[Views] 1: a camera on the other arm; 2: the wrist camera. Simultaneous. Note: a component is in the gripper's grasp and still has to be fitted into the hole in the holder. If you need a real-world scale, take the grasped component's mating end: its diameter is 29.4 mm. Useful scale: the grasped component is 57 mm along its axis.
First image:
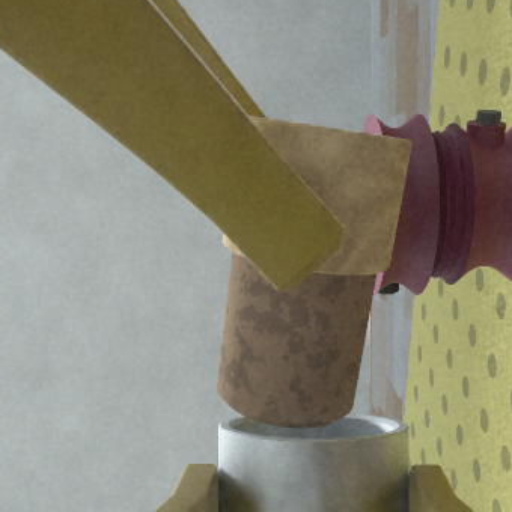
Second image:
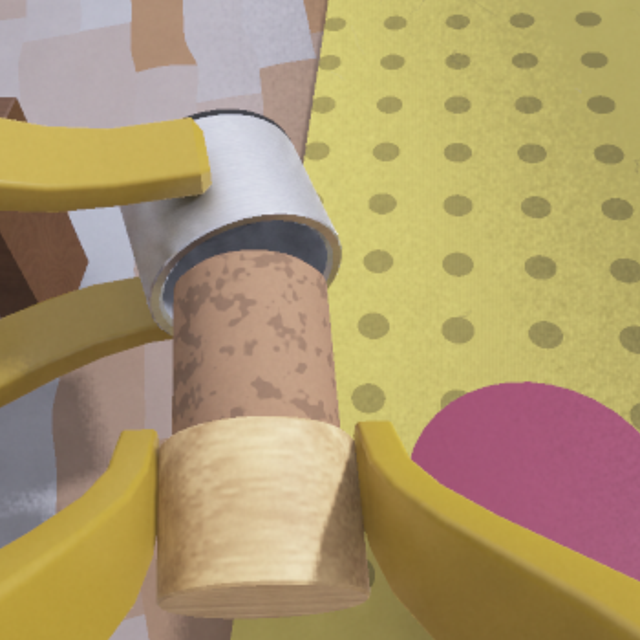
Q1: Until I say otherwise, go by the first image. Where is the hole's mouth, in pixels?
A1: [313, 423]
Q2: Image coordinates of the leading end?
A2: [284, 402]
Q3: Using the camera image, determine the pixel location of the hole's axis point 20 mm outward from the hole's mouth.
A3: [313, 330]
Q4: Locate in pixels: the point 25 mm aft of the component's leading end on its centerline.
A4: [300, 289]
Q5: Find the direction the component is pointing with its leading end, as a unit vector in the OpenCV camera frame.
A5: [-0.14, 0.95, 0.29]
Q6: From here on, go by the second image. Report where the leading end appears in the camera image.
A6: [249, 283]
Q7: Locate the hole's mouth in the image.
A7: [247, 283]
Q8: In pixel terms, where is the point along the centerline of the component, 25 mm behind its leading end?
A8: [255, 408]
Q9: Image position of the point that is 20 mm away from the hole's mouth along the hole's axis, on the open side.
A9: [279, 365]
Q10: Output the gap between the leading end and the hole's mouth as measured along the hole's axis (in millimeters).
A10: 4.7
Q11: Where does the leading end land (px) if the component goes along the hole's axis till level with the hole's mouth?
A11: [242, 265]
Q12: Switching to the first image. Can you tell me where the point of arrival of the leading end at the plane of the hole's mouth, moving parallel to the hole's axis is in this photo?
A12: [284, 423]
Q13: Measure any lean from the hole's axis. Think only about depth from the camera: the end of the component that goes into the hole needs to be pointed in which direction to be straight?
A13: Toward the camera
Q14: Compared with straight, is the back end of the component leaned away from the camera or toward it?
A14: Toward the camera
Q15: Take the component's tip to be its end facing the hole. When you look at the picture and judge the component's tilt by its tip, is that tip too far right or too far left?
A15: The tip is too far left.
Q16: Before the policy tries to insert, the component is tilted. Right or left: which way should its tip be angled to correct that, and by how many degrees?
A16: Right, 8 degrees
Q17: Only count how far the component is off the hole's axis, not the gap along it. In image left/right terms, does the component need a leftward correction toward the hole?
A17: No
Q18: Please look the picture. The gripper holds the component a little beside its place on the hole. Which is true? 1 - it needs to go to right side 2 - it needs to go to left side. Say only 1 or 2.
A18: 1
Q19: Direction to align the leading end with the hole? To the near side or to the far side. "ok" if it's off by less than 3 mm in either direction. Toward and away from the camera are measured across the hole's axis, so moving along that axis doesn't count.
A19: ok
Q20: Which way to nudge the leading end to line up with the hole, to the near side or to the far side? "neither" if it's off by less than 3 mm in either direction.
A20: neither
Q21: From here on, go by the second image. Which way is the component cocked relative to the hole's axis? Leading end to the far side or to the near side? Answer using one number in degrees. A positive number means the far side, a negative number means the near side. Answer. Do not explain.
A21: -5
